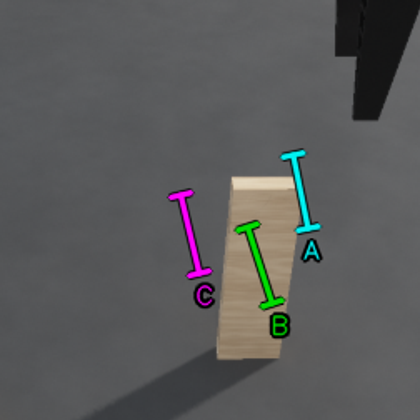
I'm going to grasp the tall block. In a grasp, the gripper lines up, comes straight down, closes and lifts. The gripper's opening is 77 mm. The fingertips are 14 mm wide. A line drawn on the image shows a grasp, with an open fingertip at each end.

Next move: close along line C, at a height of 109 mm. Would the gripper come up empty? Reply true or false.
true
